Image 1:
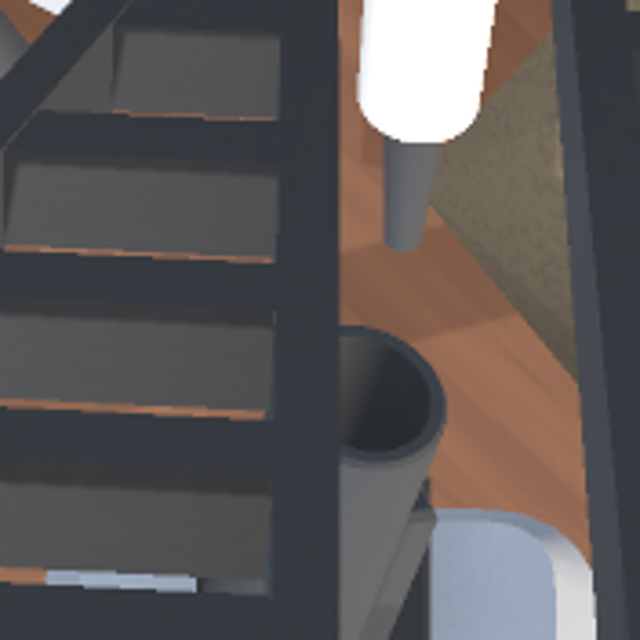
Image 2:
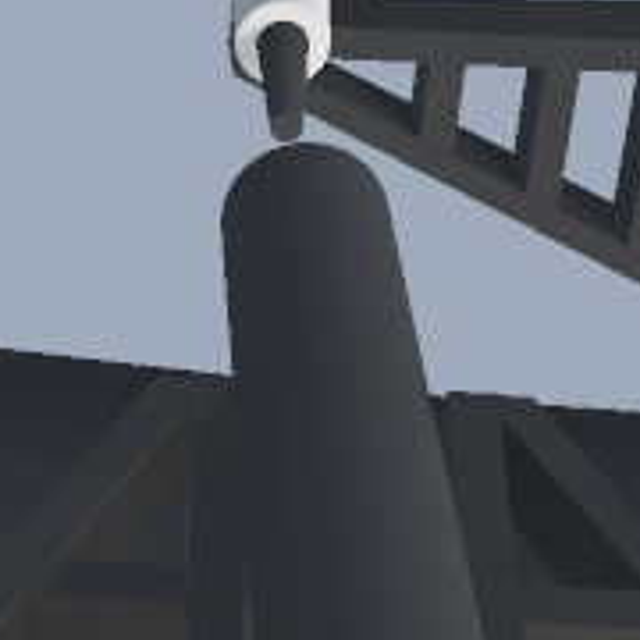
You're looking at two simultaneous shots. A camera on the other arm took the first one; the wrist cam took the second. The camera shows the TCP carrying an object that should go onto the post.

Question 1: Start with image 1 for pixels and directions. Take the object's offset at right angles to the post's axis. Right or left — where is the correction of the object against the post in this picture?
Right

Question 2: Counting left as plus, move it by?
-1.1 mm

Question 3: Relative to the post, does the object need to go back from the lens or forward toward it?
Back from the lens, 0.8 mm.

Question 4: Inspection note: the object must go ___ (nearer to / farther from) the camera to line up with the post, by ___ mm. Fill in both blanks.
Farther from, 0.8 mm

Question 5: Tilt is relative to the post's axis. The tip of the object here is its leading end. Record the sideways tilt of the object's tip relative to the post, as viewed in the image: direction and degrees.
Right, 9.2°

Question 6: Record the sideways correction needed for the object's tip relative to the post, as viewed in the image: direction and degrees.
Left, 9.2°
